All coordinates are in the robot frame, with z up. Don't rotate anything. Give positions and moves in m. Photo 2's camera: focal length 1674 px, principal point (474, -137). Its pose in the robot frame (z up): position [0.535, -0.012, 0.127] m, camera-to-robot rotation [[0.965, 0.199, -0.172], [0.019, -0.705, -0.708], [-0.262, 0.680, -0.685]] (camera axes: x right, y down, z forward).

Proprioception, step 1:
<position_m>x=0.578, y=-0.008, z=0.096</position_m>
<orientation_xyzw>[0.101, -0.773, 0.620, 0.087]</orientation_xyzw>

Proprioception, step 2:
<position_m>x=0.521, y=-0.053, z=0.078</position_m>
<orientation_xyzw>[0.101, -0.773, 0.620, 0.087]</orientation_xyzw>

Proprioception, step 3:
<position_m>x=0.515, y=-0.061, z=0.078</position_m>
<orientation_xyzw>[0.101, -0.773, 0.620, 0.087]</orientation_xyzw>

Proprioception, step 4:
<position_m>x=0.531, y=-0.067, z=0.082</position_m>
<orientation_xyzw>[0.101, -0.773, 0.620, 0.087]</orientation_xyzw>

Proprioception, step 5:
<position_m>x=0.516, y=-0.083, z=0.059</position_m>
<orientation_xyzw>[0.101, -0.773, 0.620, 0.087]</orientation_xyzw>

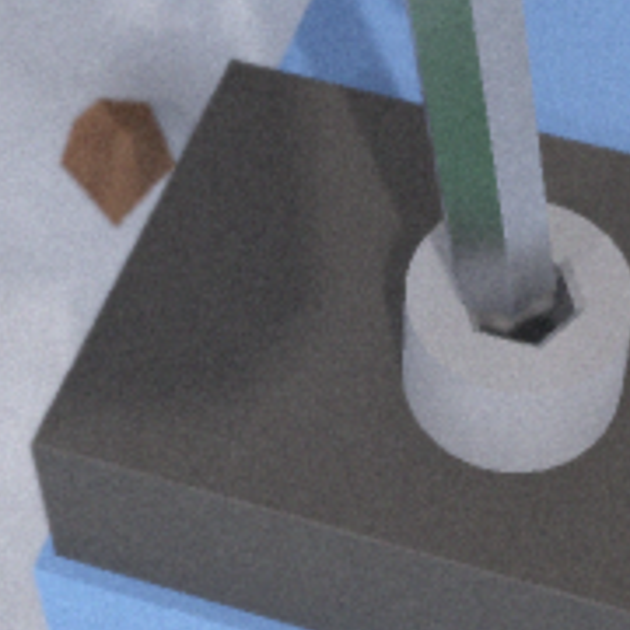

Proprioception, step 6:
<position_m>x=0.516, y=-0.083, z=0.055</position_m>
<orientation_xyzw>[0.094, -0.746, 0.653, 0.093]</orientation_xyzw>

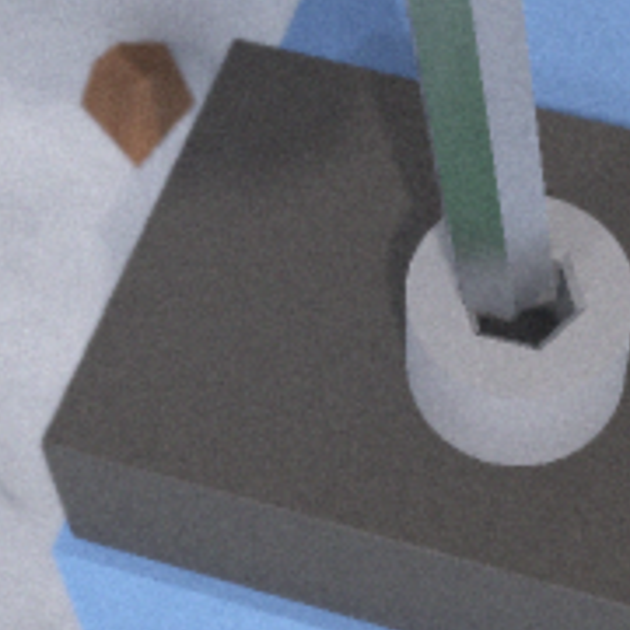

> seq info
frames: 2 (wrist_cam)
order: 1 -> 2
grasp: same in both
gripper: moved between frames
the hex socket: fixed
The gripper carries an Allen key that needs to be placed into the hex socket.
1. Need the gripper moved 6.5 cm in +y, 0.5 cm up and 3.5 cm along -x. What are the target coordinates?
x=0.481, y=-0.018, z=0.060
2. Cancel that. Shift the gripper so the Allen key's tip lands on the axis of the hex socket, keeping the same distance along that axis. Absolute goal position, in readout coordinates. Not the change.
x=0.518, y=-0.083, z=0.056
